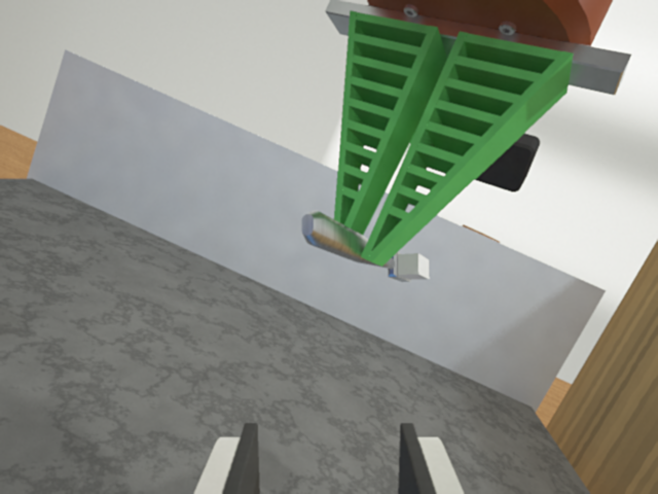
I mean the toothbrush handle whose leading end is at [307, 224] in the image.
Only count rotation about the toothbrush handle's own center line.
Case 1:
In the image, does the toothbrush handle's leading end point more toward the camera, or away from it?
toward
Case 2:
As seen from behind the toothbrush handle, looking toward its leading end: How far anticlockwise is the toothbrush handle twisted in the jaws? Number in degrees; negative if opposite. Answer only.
-27
